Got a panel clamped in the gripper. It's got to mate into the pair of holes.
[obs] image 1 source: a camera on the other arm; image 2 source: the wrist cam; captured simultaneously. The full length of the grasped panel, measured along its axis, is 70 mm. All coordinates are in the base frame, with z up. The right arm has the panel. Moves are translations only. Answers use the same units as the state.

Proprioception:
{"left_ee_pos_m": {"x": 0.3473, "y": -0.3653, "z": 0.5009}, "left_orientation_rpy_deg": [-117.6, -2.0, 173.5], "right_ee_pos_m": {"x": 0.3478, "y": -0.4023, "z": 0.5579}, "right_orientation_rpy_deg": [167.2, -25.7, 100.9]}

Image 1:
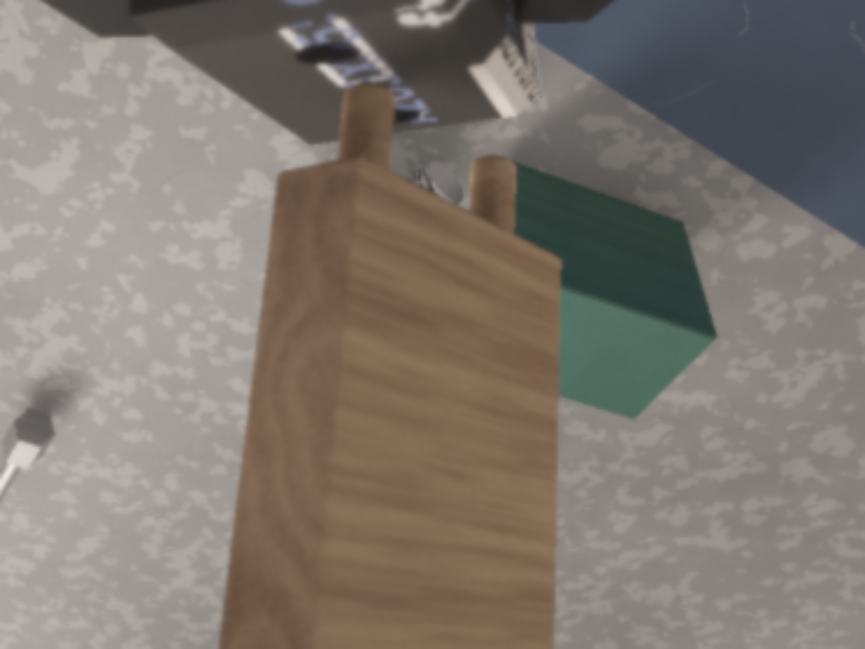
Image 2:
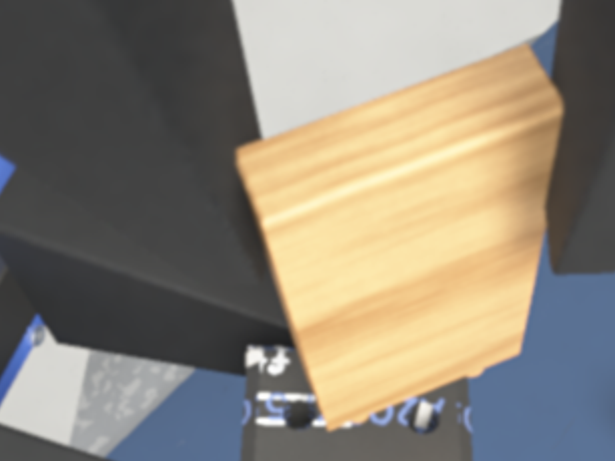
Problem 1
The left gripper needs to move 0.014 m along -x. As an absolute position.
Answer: {"x": 0.3333, "y": -0.3653, "z": 0.5009}
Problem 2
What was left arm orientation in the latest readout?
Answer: [-117.6, -2.0, 173.5]
